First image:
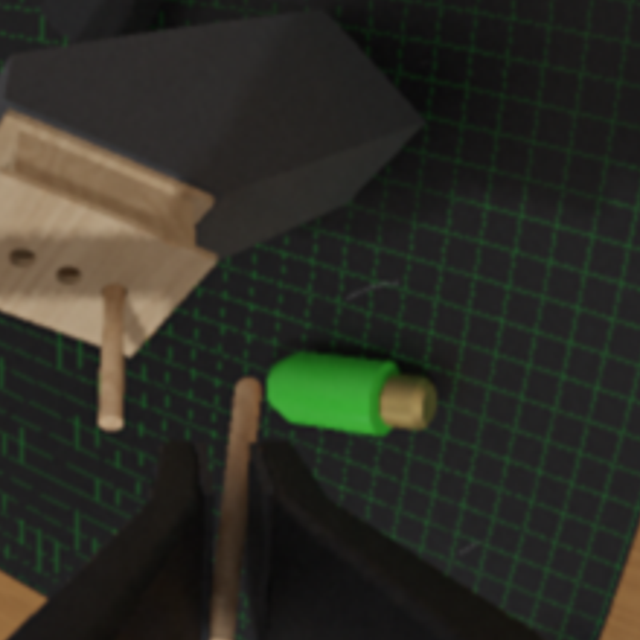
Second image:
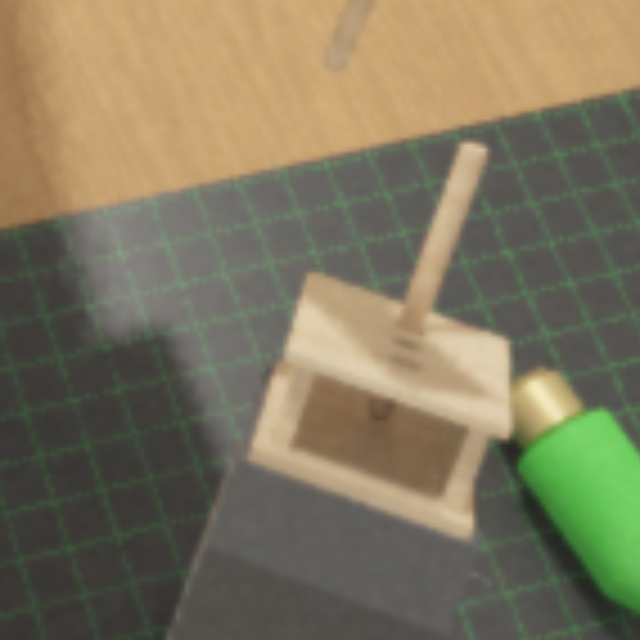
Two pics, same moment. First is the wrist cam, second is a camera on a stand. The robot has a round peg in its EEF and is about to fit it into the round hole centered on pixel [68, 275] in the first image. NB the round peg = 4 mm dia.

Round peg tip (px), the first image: (249, 380)
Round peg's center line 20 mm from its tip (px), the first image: (237, 485)
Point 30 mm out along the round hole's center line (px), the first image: (60, 404)
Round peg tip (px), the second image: (330, 70)
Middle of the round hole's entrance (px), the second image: (407, 344)
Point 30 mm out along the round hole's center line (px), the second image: (474, 163)
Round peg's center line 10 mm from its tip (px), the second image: (355, 15)
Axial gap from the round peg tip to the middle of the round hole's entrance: 33 mm
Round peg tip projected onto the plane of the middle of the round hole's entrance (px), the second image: (266, 255)
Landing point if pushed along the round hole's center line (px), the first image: (237, 238)
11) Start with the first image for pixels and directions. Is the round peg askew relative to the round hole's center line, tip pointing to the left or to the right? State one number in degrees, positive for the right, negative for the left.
8.3
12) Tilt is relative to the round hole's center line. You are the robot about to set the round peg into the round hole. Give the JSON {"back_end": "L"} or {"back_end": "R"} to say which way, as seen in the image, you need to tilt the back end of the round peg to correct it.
{"back_end": "R"}
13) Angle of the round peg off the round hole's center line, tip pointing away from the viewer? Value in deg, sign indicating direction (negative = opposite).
-0.5
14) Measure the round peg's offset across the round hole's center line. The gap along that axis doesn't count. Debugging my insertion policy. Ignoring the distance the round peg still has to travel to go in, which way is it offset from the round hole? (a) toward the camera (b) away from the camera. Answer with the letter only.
a
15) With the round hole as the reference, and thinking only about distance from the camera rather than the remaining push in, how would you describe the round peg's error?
Closer to the camera than the target
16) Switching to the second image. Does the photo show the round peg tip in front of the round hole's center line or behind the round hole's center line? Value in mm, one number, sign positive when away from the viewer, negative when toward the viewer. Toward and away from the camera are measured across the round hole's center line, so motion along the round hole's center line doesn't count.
21
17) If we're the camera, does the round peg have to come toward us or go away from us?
toward us
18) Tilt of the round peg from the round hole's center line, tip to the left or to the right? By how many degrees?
Left, 4.9°
